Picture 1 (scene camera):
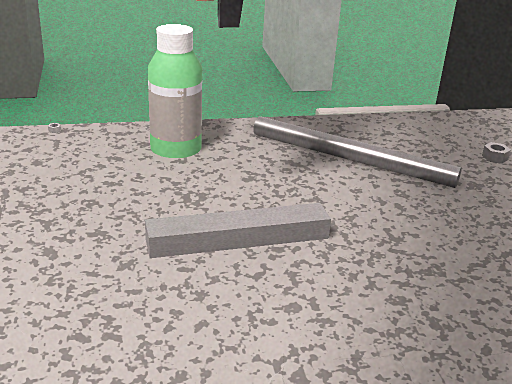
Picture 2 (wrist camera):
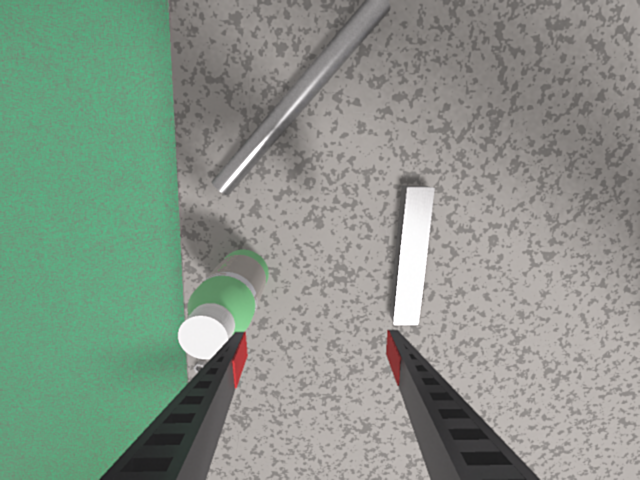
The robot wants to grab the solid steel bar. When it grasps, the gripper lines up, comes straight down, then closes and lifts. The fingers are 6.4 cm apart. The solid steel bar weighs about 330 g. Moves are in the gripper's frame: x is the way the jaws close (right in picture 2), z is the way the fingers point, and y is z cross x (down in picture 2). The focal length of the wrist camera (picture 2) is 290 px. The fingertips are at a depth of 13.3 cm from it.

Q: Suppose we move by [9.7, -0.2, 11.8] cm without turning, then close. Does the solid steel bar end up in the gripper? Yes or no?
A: Yes
